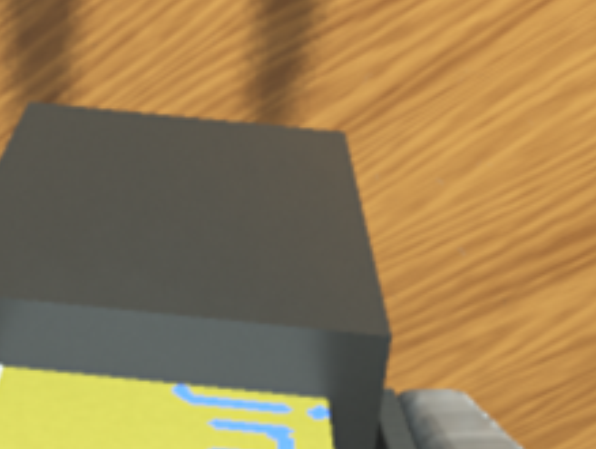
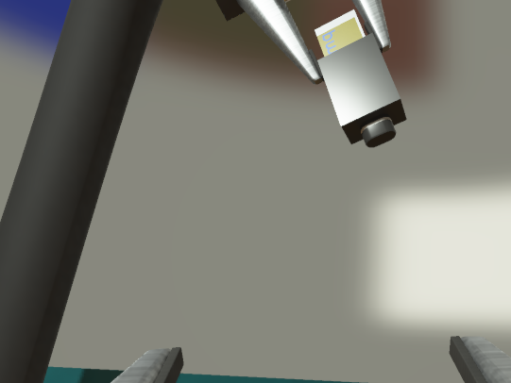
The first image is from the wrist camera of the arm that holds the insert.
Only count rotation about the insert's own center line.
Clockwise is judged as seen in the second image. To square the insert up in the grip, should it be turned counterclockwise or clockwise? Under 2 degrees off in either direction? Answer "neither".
Clockwise

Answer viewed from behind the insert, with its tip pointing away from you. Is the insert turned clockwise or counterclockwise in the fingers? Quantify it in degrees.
Clockwise, 6 degrees
